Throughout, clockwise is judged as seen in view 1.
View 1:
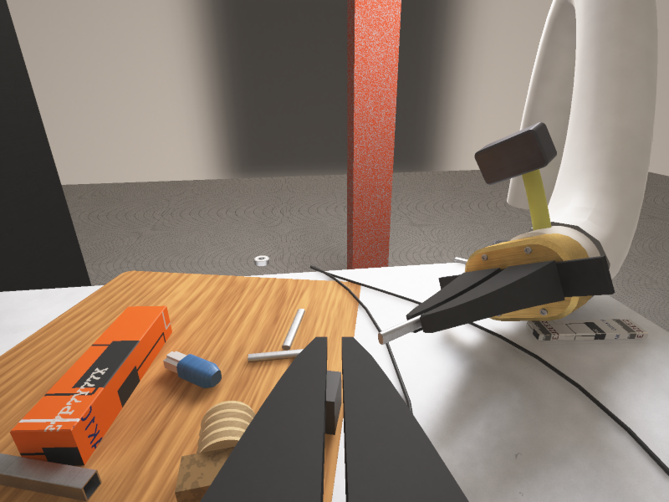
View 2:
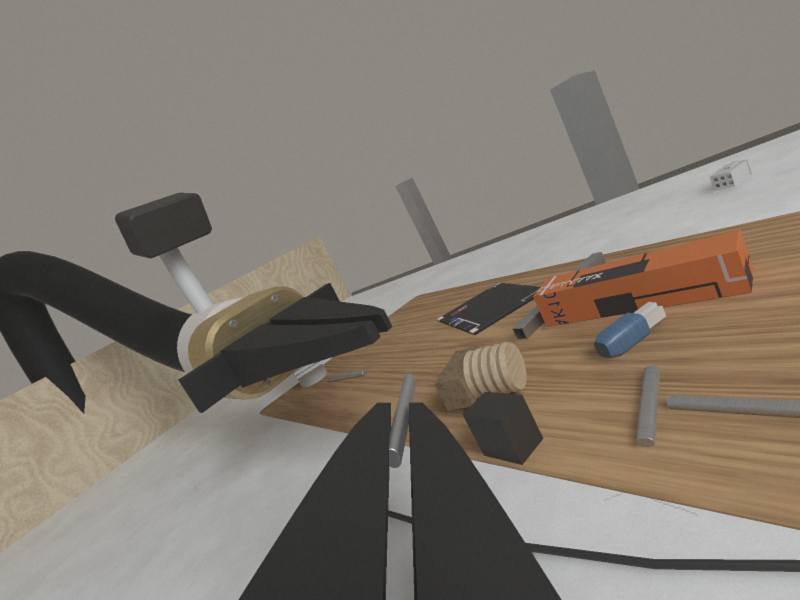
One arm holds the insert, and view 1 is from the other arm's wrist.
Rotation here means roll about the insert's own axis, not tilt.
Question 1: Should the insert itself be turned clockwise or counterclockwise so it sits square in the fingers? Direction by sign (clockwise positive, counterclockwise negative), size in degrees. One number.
-19

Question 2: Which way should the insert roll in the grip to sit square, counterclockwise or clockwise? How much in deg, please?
Counterclockwise, 19°
